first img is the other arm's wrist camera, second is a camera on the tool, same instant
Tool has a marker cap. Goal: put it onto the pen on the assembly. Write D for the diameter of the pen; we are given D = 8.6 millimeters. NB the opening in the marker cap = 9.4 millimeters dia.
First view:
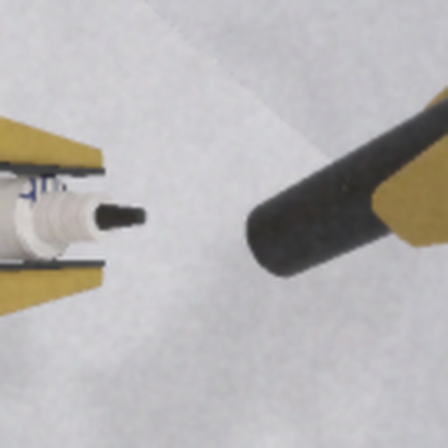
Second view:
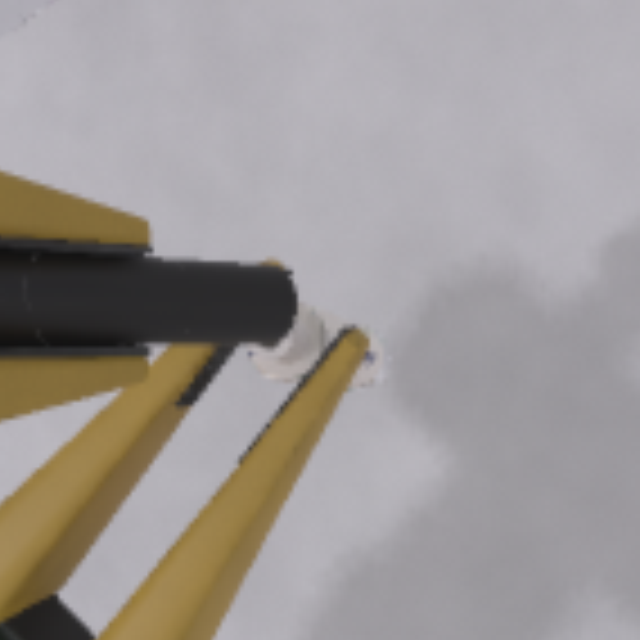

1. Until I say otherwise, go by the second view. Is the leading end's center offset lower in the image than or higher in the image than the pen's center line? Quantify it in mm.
4.8 mm higher
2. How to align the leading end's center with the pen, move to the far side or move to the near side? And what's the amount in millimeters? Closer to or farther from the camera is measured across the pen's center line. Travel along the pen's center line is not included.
6.0 mm to the far side
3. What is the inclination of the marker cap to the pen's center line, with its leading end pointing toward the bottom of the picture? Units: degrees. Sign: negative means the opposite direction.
-10
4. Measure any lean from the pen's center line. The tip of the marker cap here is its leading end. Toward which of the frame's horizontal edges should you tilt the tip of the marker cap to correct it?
Toward the bottom edge
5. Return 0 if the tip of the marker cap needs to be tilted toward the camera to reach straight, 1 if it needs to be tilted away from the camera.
1
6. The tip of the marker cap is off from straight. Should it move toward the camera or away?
away
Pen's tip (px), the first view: (141, 216)
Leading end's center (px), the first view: (276, 240)
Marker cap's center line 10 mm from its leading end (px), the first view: (324, 216)
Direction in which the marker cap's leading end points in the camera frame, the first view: [-0.48, 0.33, 0.82]
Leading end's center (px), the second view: (269, 304)
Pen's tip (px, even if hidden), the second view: (256, 333)
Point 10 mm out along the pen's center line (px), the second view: (238, 329)
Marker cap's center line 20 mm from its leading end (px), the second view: (163, 301)
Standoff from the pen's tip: 18.9 mm
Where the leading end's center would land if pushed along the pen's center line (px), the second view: (300, 315)
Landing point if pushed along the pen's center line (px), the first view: (167, 239)
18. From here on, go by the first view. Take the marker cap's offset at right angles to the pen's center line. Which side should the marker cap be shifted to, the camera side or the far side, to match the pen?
The camera side, 6.8 mm.
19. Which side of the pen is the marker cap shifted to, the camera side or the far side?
The far side, 6.8 mm.
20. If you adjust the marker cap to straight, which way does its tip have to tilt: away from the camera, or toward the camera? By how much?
Toward the camera, 22 degrees
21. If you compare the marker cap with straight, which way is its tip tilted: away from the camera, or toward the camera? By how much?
Away from the camera, 22 degrees
